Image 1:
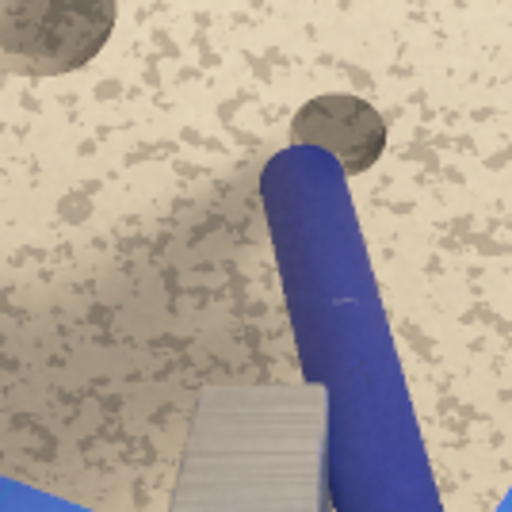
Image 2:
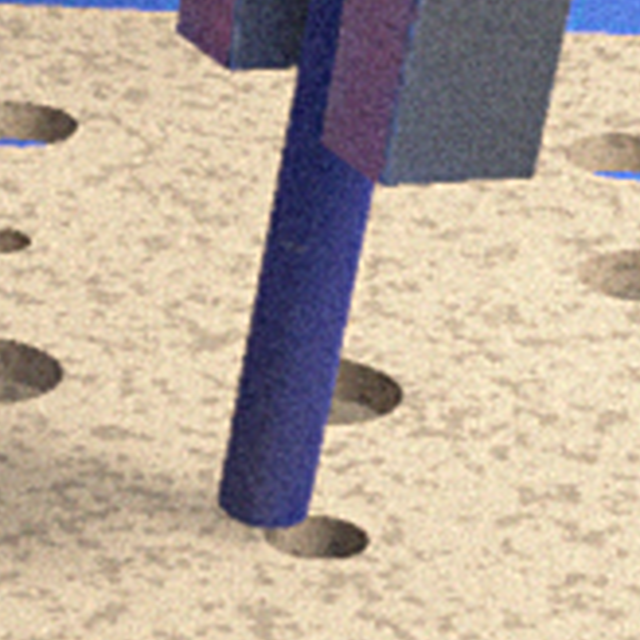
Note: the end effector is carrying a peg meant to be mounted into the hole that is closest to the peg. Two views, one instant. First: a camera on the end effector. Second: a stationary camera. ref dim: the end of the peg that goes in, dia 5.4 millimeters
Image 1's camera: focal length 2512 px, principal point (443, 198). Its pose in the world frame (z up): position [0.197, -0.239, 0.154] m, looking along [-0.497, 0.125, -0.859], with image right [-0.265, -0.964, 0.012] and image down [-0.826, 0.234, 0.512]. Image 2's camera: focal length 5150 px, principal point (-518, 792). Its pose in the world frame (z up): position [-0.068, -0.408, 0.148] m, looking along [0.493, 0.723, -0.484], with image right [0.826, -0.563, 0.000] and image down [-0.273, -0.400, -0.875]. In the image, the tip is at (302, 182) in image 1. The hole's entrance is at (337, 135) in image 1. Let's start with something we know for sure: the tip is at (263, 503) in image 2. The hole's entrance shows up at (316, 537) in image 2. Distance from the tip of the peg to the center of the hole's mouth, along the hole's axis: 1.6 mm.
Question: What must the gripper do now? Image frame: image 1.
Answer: Swing the peg's rear end 9 degrees left, pivoting on its tip. Move the peg 2.0 mm right and 2.6 mm to the near side. Then slide it straight in.
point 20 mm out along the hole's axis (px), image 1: (329, 311)
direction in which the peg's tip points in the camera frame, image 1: [-0.18, -0.49, 0.85]
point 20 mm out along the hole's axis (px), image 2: (344, 216)
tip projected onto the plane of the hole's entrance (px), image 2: (261, 527)
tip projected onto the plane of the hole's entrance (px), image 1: (303, 169)
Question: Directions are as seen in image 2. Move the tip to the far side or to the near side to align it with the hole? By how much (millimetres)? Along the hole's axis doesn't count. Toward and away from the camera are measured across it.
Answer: 0.8 mm to the near side
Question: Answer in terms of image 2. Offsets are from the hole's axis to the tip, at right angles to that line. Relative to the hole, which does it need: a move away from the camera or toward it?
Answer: toward
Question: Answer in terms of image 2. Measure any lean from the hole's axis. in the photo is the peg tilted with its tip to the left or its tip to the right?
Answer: left
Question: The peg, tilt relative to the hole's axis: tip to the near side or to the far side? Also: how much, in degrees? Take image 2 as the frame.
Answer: 8 degrees to the far side
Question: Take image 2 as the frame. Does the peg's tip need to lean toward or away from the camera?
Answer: It needs to lean toward the camera.
